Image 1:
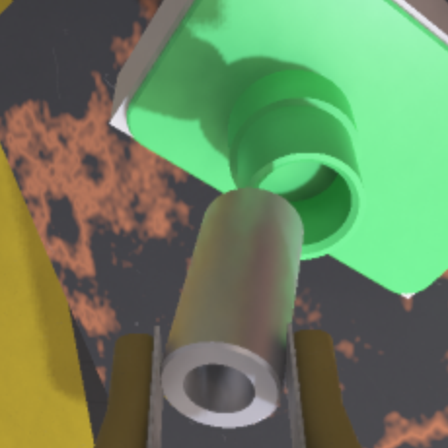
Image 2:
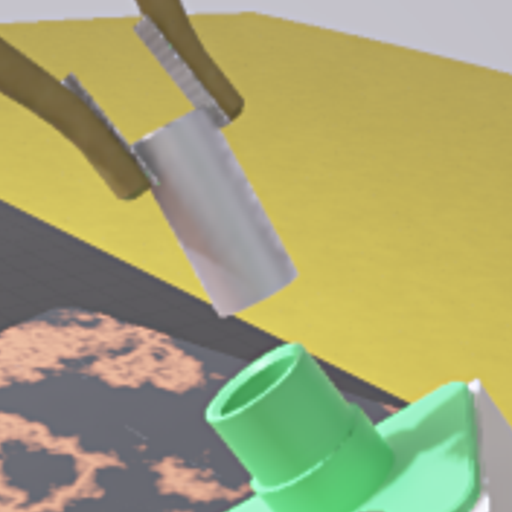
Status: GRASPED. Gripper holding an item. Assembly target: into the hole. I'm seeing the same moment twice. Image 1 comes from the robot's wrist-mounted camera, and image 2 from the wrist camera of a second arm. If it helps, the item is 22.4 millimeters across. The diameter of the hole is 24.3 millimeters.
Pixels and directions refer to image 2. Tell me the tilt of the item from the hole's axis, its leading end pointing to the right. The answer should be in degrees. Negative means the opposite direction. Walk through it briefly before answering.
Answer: Leading end at (258,294)
30 mm back along its center line: (201,189)
If it were straight, that would be at (185,200)
The difference has a component of 19.5 px to the right
At about 4.06 px/mm, that's 19.5 / 4.06 = 4.8 mm
Its rear end leans asin(4.8 / 30) = 9° that way, so its leading end points to the left
So: -9

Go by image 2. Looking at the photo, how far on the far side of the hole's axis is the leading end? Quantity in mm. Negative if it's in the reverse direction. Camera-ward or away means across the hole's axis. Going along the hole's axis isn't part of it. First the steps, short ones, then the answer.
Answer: Image 2: leading end at (258,294), hole at (254,381)
Image 1: leading end at (252,231), hole at (302,209)
Let g be the gap along the axis, d the offset away from image 2's camera, and s the offset to the right in image 2
s ≈ 14.3 mm
In image 2 it looks 16.4 mm out along the axis: 0.97 g + 0.26 d - 0.01 s = 16.4
In image 1 it looks 2.8 mm out along the axis: 0.57 g + 0.74 d - 0.36 s = 2.8
Solving: g = 17.9 mm, d = -3.0 mm
So: -3.0

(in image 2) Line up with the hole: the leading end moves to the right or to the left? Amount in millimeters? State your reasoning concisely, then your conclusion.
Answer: Leading end at (258,294), hole at (254,381)
Gap along the axis ≈ 17.9 mm
Pushed straight in, it lands at (301,349)
Its miss has a component of 56.4 px to the right
Scale that way ≈ 3.94 px/mm
Offset = 56.4 / 3.94 = 14.3 mm
So: 14.3 mm left

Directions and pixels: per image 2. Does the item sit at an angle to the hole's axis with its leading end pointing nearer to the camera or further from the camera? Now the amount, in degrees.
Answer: 3° nearer
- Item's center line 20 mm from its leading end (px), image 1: (240,289)
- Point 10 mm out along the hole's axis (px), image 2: (231,351)
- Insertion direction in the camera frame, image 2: [0.62, 0.78, 0.12]
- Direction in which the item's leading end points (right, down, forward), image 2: [0.49, 0.87, 0.08]
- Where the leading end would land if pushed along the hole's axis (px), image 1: (249,186)

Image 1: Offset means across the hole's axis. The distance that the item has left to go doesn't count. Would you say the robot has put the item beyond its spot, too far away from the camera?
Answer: No
